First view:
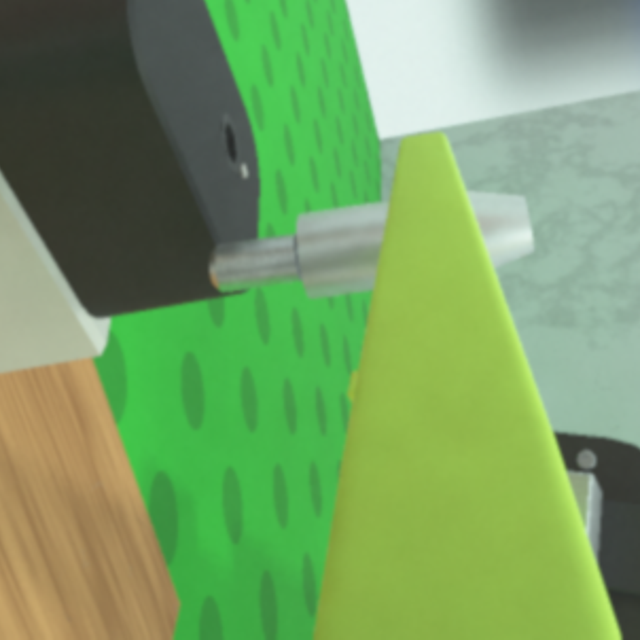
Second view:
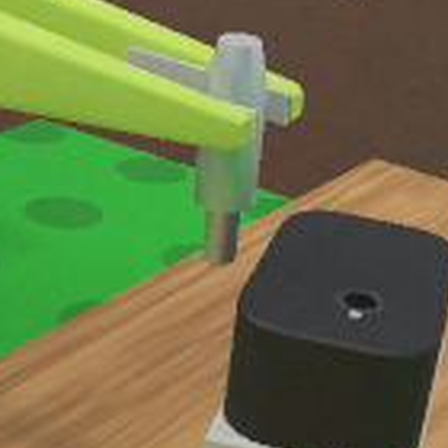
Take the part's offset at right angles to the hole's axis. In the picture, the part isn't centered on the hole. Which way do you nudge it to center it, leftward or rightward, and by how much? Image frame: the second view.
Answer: Rightward, 23.7 mm
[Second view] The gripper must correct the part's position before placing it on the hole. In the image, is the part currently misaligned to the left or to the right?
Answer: To the left
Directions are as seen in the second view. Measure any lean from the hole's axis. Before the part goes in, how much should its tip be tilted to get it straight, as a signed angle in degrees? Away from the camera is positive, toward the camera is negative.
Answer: -2°
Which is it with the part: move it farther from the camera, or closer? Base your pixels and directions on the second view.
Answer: Move it closer to the camera, 6.5 mm.
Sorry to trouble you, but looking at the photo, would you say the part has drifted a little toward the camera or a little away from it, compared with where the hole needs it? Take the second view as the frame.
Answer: away
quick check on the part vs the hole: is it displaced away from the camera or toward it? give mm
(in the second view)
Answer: away from the camera, 6.5 mm
